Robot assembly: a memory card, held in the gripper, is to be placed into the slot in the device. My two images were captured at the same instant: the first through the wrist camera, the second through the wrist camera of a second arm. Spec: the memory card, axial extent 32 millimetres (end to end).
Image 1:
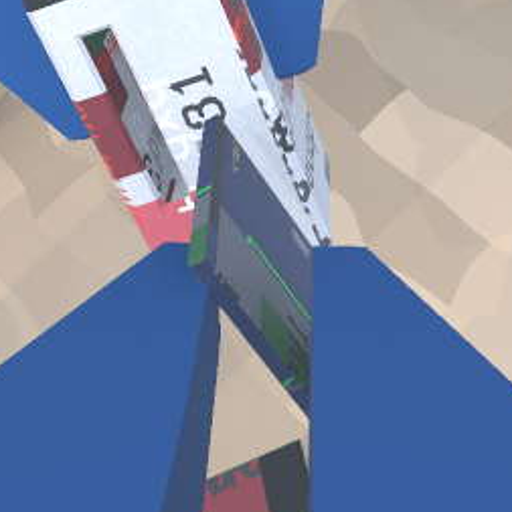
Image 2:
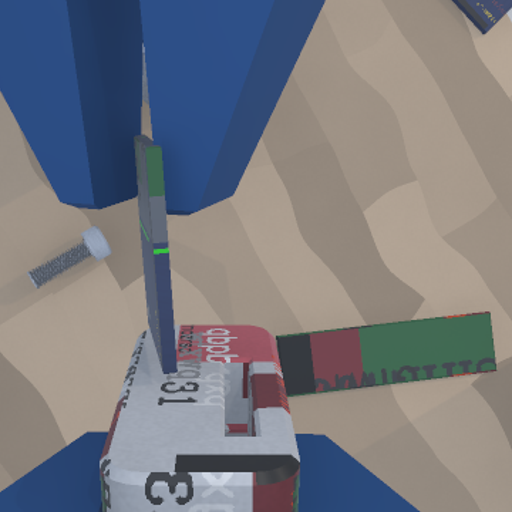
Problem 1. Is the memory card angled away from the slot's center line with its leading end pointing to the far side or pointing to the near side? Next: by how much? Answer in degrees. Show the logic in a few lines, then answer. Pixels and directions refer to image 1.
If it were straight, the memory card would be seen about 31° from end-on
It's seen about 30° from end-on
Its tail end leans 31 - 30 = 1° to the near side, so its leading end points to the far side
Answer: 1° to the far side
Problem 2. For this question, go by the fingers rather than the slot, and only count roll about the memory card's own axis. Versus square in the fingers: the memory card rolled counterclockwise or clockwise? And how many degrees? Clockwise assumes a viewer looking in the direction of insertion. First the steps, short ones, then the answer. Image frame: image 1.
Across its leading end, its midline runs from (254, 190) to (267, 183)
Square in the fingers, that would run from (252, 186) to (268, 186)
So it's rolled about 32° counterclockwise
Answer: 32° counterclockwise
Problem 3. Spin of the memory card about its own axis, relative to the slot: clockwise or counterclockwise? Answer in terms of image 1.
Counterclockwise
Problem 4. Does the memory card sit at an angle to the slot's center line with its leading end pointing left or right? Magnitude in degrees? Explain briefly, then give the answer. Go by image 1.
Leading end at (260, 186)
30 mm back along its center line: (259, 331)
If it were straight, that would be at (247, 333)
The difference has a component of 11.5 px right
At about 9.46 px/mm, that's 11.5 / 9.46 = 1.2 mm
Its tail end leans asin(1.2 / 30) = 2° that way, so its leading end points left
Answer: 2° left
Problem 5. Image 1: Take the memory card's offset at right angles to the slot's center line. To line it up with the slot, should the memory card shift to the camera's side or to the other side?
the camera's side
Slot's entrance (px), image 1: (137, 121)
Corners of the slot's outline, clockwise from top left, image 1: (80, 39), (109, 29), (191, 198), (163, 206)
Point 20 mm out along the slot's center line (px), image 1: (110, 204)
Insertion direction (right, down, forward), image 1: [0.02, -0.48, 0.88]
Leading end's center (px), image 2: (161, 346)
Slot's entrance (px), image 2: (238, 392)
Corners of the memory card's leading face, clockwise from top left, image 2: (148, 323), (160, 322), (177, 373), (163, 374)
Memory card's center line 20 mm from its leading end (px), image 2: (151, 222)
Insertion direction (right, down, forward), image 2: [0.00, 0.93, 0.36]
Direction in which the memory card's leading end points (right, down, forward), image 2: [0.05, 0.93, 0.35]
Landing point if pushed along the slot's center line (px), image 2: (161, 358)
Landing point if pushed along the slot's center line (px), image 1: (261, 178)
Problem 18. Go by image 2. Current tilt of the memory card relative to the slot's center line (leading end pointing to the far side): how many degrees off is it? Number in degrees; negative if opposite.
0
